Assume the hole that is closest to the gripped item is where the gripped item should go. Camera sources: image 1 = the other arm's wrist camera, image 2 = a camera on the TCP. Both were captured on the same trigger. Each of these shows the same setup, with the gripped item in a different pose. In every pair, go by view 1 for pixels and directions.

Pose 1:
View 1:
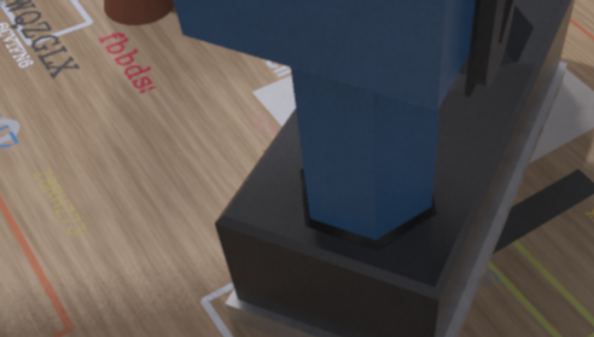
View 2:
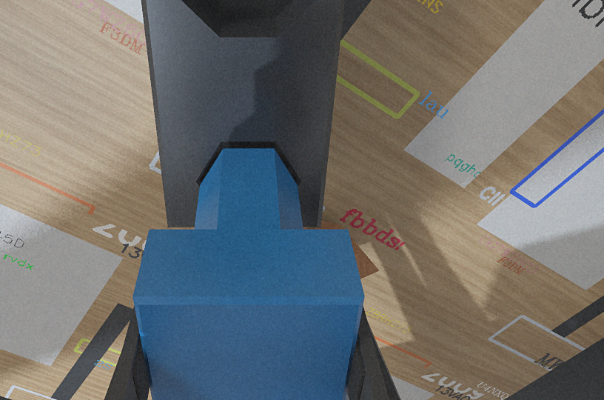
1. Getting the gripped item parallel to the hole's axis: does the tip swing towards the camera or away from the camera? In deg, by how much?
0°

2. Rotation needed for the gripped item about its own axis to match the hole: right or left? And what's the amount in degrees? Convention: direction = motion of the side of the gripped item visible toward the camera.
0°

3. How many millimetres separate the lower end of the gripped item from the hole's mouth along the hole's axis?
0.7 mm

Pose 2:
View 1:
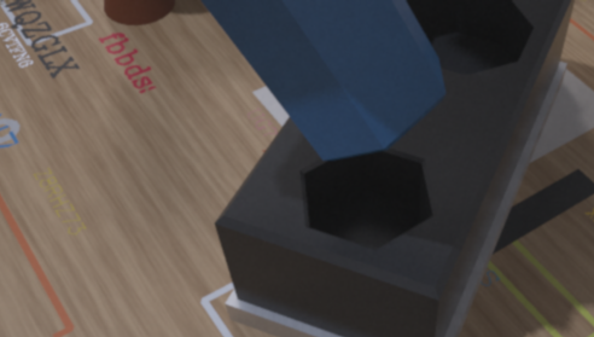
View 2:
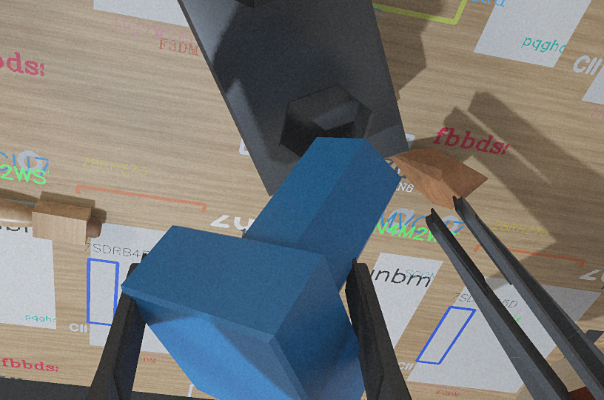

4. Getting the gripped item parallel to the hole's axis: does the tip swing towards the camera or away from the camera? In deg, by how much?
away, 15°

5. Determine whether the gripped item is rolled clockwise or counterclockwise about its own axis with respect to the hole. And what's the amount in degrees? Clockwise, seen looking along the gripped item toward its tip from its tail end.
clockwise, 1°

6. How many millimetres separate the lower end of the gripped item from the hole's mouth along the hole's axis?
25.0 mm

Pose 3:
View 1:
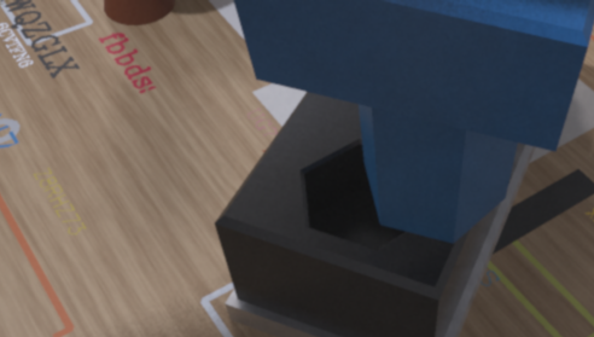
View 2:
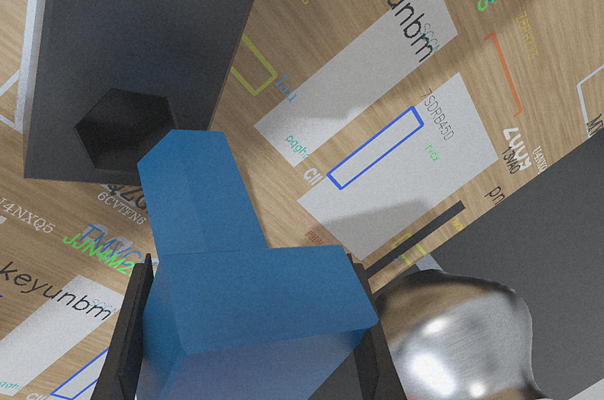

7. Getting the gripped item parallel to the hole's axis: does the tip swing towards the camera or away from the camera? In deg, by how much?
towards, 9°

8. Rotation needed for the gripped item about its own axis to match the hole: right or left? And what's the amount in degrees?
left, 5°

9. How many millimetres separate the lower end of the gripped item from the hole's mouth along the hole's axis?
9.5 mm

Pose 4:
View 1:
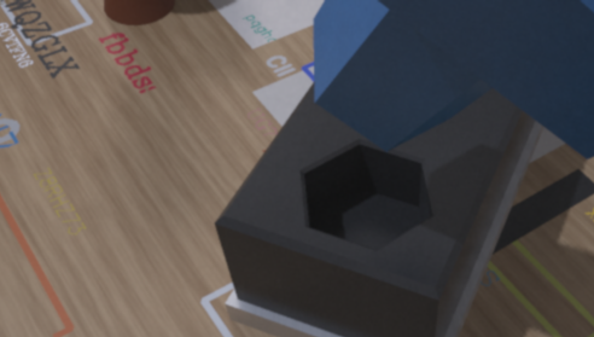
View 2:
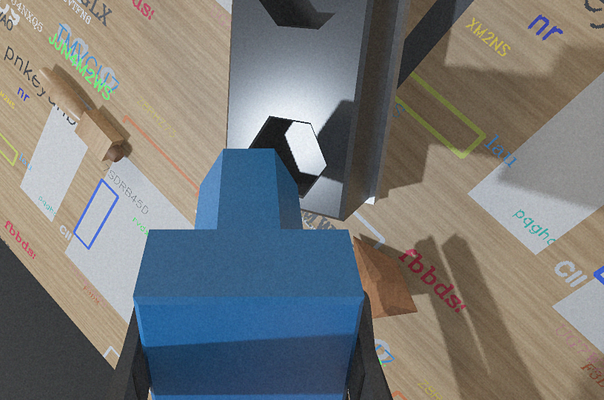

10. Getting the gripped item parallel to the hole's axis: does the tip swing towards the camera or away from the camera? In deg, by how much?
towards, 27°

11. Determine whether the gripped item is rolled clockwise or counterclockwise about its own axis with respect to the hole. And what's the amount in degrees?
clockwise, 1°

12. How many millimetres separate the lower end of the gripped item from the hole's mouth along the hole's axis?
32.8 mm

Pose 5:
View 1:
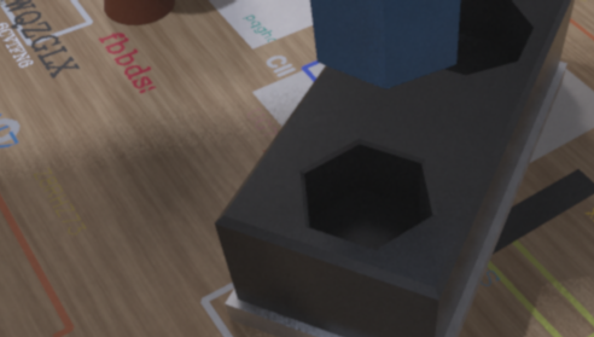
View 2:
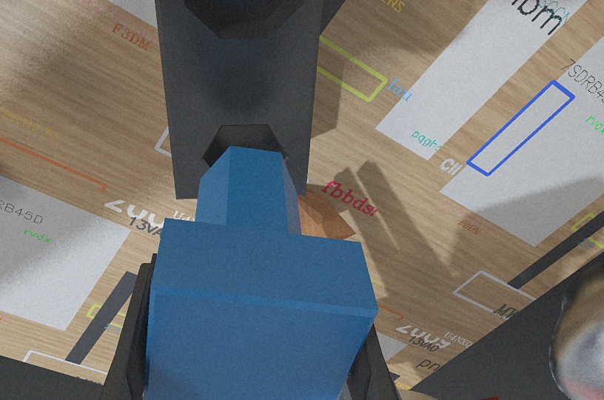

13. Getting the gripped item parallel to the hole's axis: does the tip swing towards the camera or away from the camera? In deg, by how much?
away, 3°

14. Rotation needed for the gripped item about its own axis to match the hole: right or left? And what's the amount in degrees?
right, 9°

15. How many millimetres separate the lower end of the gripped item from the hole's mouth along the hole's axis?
30.2 mm
